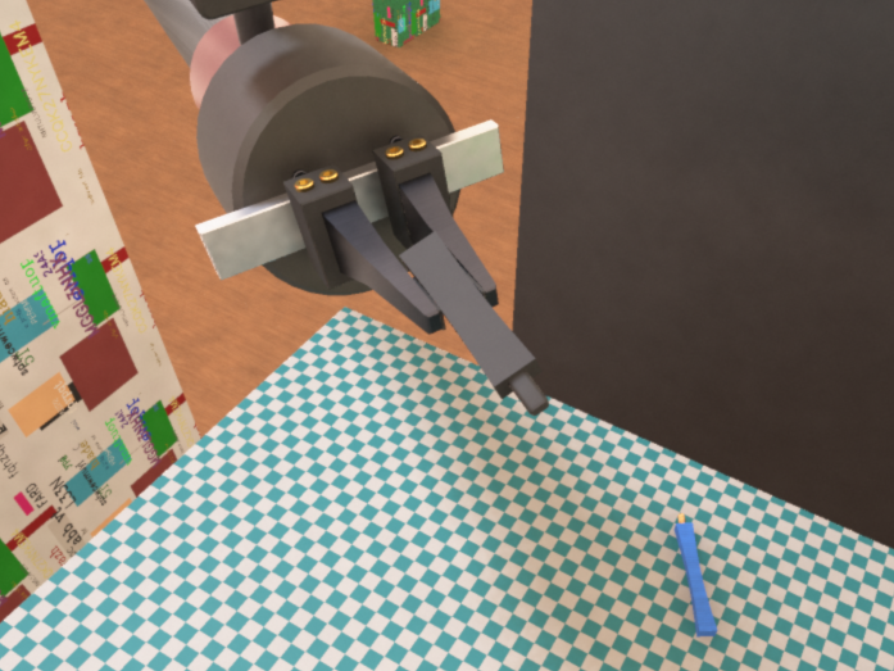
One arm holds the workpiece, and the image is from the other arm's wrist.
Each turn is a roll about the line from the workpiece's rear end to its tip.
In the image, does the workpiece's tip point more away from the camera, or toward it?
toward

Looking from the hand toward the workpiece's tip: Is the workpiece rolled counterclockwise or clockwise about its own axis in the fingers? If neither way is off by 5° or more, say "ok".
clockwise

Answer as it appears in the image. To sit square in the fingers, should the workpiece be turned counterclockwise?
no

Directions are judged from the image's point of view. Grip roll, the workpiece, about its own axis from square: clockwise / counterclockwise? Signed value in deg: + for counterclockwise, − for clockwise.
16.8
